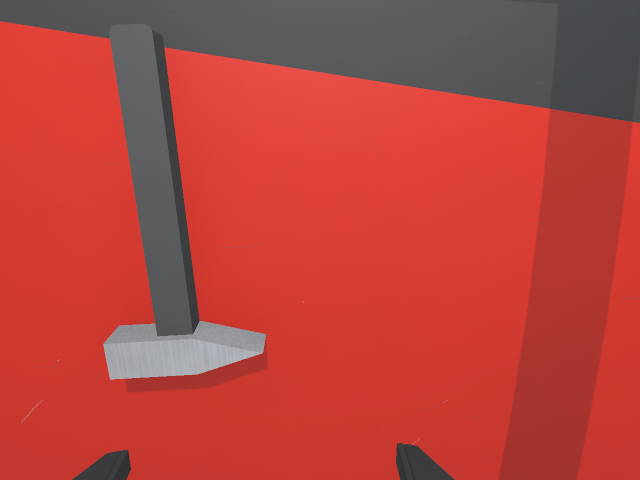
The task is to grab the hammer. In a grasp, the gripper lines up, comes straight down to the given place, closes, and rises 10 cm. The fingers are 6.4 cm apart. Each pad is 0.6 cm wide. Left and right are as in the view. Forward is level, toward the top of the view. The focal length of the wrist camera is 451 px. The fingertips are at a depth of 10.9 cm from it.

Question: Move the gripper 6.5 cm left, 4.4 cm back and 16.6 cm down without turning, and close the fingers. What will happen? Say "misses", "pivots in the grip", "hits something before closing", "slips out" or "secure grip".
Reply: secure grip

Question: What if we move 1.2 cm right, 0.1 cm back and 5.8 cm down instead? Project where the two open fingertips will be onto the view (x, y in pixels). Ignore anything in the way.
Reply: (224, 342) and (398, 339)
